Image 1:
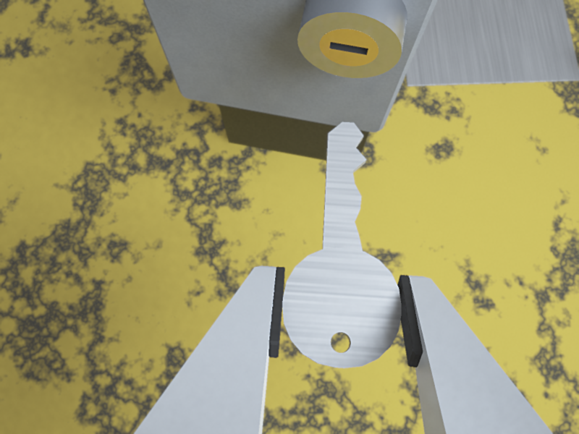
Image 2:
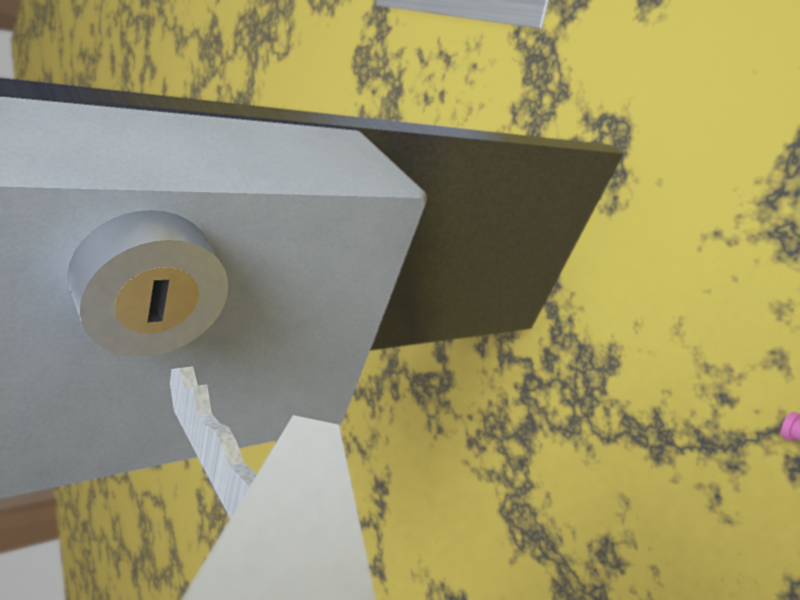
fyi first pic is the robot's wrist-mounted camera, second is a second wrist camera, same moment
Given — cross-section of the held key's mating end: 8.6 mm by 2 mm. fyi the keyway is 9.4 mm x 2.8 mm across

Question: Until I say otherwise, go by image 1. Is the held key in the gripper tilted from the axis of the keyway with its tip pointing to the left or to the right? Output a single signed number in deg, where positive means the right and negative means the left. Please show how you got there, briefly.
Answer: Tip at (347, 124)
50 mm back along its center line: (339, 354)
If it were straight, that would be at (306, 349)
The difference has a component of 33.3 px to the right
At about 5.1 px/mm, that's 33.3 / 5.1 = 6.5 mm
Its rear end leans asin(6.5 / 50) = 7° that way, so its tip points to the left
Final answer: -7
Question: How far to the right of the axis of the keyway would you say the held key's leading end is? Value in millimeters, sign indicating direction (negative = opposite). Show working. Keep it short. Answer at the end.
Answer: Tip at (347, 124), keyway at (348, 48)
Gap along the axis ≈ 22.3 mm
Pushed straight in, it lands at (362, 40)
Its miss has a component of 12.5 px to the right
Scale that way ≈ 4.16 px/mm
Offset = 12.5 / 4.16 = 3.0 mm
Final answer: 3.0
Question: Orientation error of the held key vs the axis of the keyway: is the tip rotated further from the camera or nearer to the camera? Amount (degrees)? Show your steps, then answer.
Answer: If it were straight, the held key would be seen about 63° from end-on
It's seen about 63° from end-on
Its rear end leans 63 - 63 = 0°
Final answer: 0 deg
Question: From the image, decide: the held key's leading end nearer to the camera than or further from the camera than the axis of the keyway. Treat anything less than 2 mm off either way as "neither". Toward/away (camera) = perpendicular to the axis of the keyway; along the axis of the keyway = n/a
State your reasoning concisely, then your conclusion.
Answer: Image 1: tip at (347, 124), keyway at (348, 48)
Image 2: tip at (177, 375), keyway at (158, 301)
Let g be the gap along the axis, d the offset away from image 1's camera, and s the offset to the right in image 1
s ≈ 3.0 mm
In image 1 it looks 15.9 mm out along the axis: 0.82 g + 0.58 d - 0.01 s = 15.9
In image 2 it looks -2.2 mm across the axis (right is positive): 0.91 d + 0.42 s = -2.2
Solving: g = 22.1 mm, d = -3.8 mm
Final answer: Nearer
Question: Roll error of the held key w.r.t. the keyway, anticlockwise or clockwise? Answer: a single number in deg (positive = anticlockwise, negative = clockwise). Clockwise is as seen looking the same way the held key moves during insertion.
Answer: 0
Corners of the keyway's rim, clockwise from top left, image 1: (330, 41), (368, 48), (366, 55), (329, 48)
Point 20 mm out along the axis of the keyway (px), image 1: (334, 121)
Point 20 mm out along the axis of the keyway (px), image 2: (194, 376)
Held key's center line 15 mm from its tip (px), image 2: (212, 437)
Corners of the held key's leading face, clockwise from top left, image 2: (171, 369), (184, 367), (182, 381), (169, 383)
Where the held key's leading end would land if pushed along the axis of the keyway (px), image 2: (137, 289)
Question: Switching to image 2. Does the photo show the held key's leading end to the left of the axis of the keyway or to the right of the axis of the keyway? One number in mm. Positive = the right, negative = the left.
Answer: -2.2
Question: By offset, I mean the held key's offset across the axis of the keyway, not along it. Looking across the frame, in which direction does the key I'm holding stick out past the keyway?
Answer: To the left.
